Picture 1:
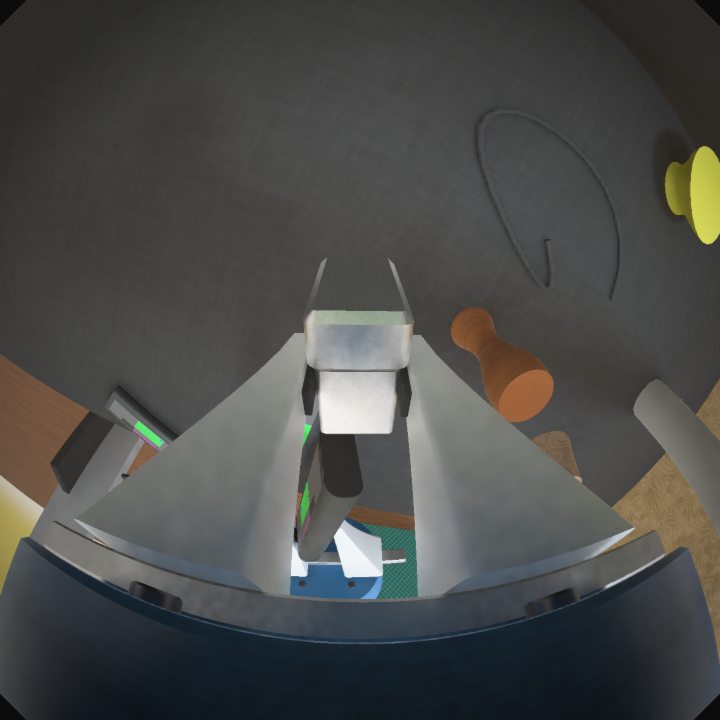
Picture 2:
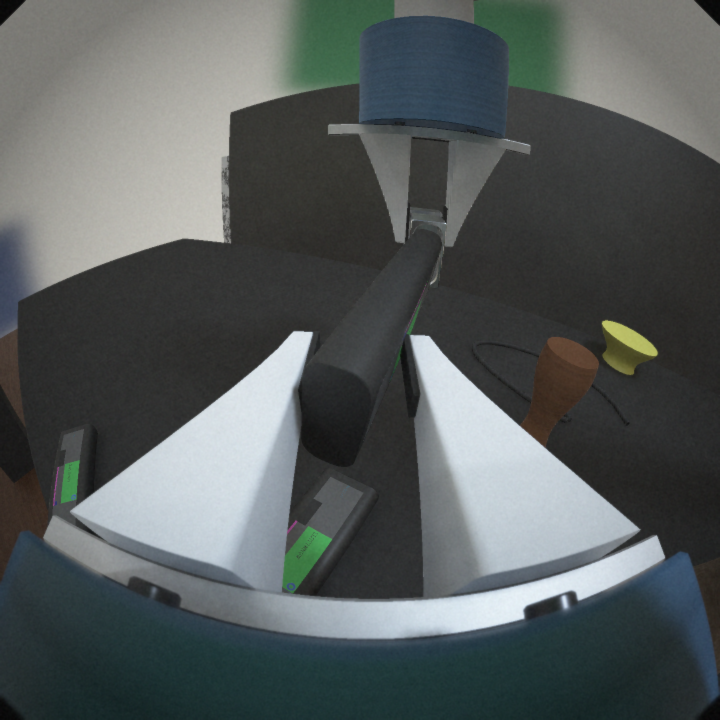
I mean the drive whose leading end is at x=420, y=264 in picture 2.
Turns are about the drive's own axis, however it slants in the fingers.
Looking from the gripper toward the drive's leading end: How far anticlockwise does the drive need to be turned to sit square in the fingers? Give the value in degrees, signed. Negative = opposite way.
8
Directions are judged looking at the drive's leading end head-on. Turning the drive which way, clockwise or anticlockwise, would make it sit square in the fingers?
clockwise
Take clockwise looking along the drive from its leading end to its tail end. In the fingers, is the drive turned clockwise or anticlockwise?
anticlockwise
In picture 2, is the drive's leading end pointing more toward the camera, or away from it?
away
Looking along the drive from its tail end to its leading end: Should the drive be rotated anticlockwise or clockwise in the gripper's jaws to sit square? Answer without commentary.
anticlockwise
